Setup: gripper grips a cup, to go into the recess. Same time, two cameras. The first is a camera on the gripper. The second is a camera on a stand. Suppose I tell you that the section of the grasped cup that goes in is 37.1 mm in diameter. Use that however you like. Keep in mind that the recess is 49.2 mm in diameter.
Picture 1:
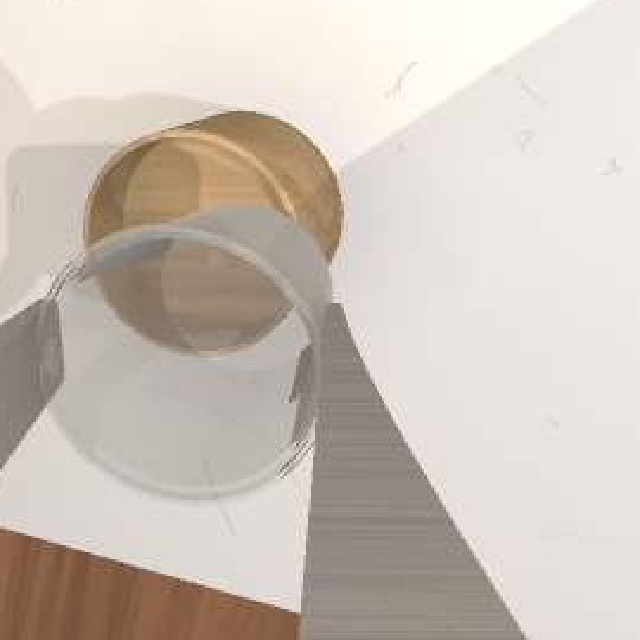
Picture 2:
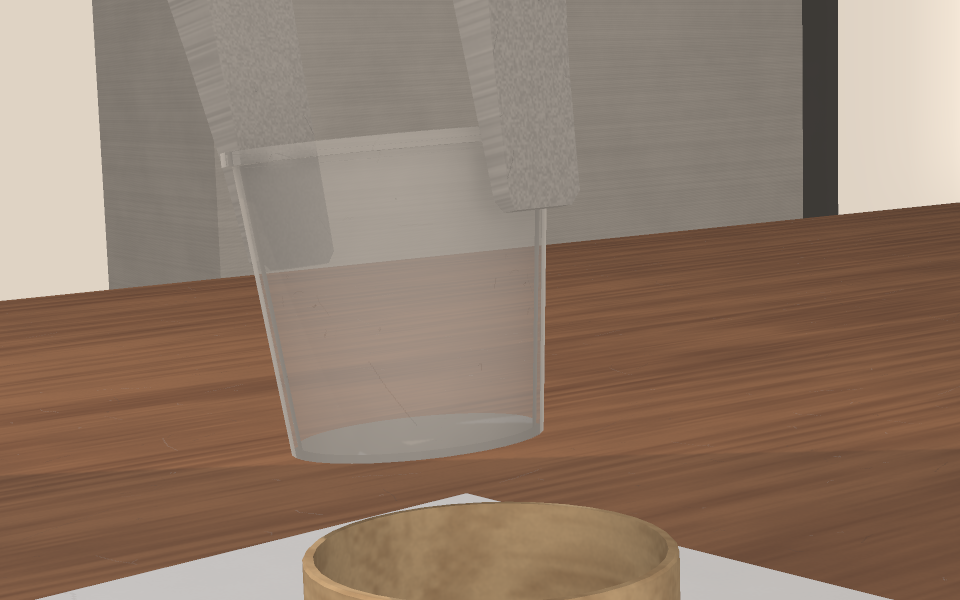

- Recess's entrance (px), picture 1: (190, 248)
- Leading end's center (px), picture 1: (244, 290)
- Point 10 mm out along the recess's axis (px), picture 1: (172, 259)
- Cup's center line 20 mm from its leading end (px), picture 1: (219, 322)
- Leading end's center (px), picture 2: (417, 439)
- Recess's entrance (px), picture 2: (490, 548)
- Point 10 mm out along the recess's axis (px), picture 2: (488, 478)
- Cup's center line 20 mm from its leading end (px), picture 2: (404, 304)
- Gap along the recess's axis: 13 mm
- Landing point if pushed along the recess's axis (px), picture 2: (420, 523)
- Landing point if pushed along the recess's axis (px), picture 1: (263, 273)
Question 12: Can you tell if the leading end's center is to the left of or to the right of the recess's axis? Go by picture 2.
Left
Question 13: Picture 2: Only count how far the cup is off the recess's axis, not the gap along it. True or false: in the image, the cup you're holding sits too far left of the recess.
True
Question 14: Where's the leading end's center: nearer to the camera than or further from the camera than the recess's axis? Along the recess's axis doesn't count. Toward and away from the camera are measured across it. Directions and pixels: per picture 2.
Further
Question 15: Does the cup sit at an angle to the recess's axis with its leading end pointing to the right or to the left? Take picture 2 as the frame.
Right
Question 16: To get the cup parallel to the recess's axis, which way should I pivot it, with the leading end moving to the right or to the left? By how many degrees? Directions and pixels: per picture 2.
3° left
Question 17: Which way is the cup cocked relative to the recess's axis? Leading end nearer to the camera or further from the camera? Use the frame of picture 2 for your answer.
Nearer
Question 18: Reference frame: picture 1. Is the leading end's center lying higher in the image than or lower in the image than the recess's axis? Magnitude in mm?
5 mm lower
